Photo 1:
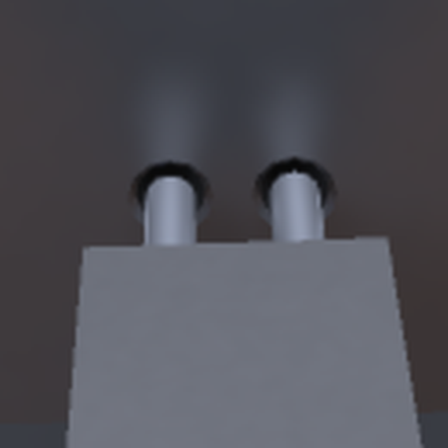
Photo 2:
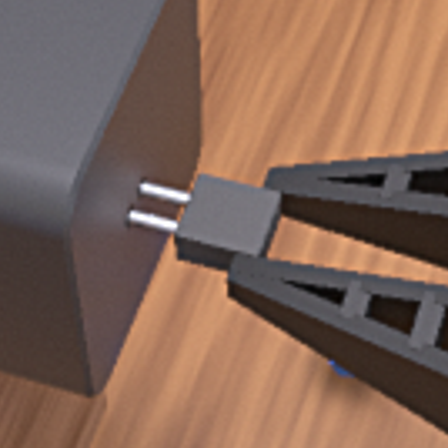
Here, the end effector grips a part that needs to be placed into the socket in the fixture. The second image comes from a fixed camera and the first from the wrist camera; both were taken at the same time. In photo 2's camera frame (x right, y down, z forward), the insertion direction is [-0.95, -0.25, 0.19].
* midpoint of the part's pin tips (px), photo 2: (137, 202)
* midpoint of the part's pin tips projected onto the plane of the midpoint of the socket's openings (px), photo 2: (135, 202)
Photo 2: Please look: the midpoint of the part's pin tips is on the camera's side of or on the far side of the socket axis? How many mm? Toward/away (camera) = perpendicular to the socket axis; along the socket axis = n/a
0 mm
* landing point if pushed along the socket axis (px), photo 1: (232, 193)
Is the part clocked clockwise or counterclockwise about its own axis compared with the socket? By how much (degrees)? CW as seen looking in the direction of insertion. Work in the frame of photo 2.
0 deg
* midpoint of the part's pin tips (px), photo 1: (232, 196)
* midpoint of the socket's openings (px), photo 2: (135, 202)
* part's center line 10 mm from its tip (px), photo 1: (238, 354)
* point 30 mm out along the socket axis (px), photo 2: (340, 257)
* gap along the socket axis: 0 mm
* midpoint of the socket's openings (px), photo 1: (232, 196)
